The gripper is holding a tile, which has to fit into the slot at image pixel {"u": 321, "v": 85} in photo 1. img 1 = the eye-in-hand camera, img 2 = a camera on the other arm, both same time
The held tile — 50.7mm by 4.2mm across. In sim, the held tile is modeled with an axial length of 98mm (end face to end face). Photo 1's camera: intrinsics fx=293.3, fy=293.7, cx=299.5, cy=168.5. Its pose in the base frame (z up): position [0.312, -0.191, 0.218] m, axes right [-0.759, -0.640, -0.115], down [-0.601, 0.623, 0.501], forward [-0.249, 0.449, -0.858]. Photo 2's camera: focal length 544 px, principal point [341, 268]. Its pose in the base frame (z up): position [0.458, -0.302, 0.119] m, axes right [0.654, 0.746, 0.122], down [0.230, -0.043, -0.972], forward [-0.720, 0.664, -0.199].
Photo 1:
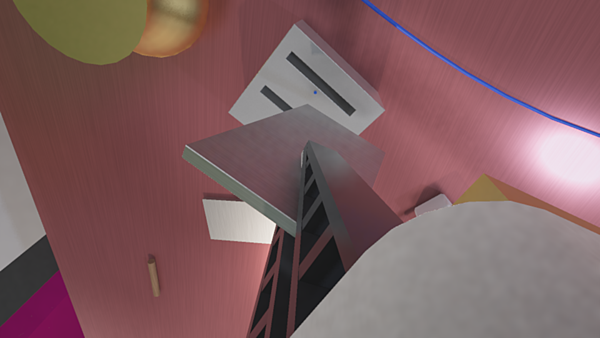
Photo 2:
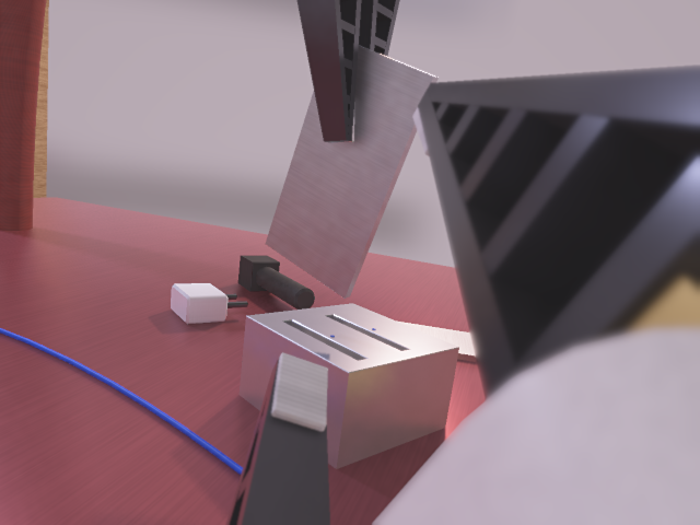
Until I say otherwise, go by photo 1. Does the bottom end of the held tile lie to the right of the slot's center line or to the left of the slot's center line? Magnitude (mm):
14.2 mm right
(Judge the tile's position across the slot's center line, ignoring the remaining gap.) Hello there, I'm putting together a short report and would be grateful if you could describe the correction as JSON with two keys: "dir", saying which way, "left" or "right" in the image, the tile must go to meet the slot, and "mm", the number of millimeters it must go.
{"dir": "left", "mm": 14.2}
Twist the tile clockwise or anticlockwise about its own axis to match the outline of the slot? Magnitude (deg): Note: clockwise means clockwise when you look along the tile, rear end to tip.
14.6° clockwise
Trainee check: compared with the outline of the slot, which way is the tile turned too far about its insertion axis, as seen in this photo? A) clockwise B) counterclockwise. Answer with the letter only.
B
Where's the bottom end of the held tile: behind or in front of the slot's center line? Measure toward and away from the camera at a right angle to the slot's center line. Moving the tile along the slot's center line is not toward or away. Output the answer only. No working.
behind
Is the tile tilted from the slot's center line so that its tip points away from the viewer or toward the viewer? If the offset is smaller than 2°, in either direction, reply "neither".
away
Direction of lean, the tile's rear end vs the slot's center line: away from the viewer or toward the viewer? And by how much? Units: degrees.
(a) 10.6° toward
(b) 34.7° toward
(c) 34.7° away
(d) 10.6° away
a
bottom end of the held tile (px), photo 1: [344, 130]
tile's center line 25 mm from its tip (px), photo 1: [332, 140]
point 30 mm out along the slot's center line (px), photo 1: [318, 100]
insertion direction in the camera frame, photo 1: [0.11, -0.50, 0.86]
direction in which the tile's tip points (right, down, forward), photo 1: [0.36, -0.31, 0.88]
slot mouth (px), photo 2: [322, 338]
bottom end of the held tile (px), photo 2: [305, 269]
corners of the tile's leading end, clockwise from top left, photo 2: [265, 244], [270, 243], [349, 296], [344, 298]
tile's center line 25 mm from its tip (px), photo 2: [323, 221]
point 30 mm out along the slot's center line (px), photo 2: [330, 271]
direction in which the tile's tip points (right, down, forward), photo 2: [-0.33, 0.86, 0.39]
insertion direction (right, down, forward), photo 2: [-0.12, 0.97, 0.20]
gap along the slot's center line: 25.4 mm
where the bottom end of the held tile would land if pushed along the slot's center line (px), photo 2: [300, 321]
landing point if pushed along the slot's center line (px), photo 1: [343, 115]
